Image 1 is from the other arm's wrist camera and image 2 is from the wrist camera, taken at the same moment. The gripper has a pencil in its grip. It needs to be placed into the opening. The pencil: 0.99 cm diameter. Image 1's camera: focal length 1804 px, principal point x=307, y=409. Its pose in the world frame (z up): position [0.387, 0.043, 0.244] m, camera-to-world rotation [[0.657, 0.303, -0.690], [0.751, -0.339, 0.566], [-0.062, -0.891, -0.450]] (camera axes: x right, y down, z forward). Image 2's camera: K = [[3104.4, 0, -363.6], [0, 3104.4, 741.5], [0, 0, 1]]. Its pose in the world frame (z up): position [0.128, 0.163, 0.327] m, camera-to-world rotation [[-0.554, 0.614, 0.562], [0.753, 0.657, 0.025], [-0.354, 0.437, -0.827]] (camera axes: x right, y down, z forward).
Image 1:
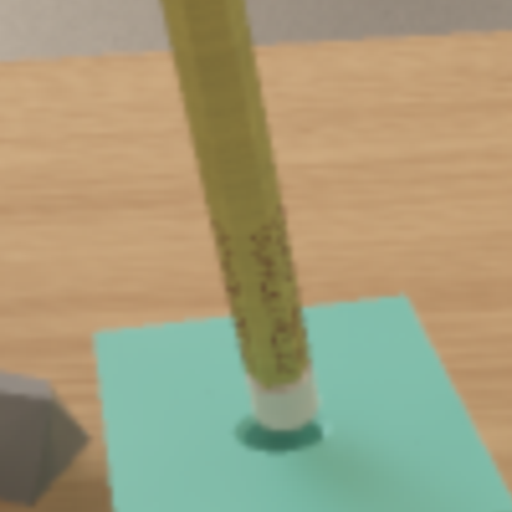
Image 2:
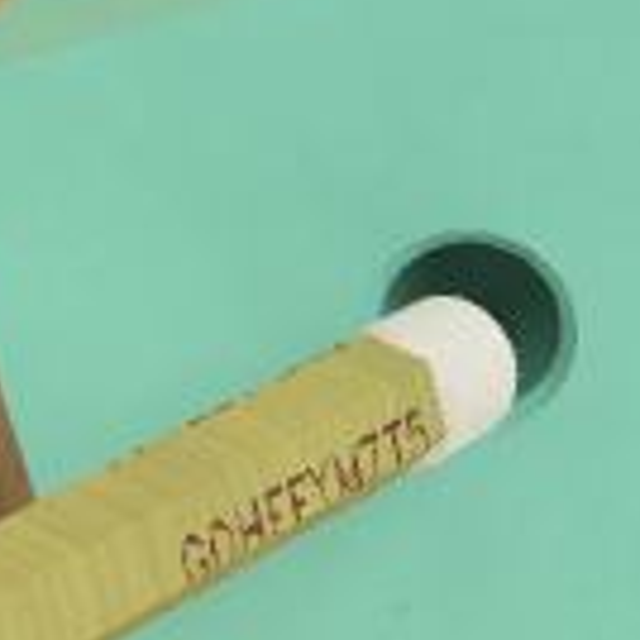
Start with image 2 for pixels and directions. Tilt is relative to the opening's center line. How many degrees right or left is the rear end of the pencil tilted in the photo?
21° left.
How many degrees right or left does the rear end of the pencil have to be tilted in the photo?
21° right.
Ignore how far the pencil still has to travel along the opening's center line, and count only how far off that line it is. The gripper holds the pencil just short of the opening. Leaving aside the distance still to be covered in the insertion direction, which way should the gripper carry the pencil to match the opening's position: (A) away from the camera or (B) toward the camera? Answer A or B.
B
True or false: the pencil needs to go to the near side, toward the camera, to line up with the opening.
True
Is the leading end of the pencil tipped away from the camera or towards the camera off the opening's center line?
Towards
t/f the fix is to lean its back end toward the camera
true
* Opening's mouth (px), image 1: x=282, y=429
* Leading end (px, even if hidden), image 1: x=287, y=409
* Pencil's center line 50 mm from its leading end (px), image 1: x=233, y=151
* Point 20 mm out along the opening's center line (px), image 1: x=272, y=306
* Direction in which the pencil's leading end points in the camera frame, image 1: [0.13, 0.66, 0.74]
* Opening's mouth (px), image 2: x=466, y=334
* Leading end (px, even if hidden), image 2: x=456, y=364
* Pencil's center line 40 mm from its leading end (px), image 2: x=118, y=550
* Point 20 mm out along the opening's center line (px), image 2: x=423, y=438
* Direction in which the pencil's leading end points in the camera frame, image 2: [0.67, -0.35, 0.65]
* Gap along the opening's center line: 3.3 mm
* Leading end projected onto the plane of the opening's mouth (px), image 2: x=463, y=347
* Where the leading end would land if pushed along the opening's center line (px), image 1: x=288, y=429
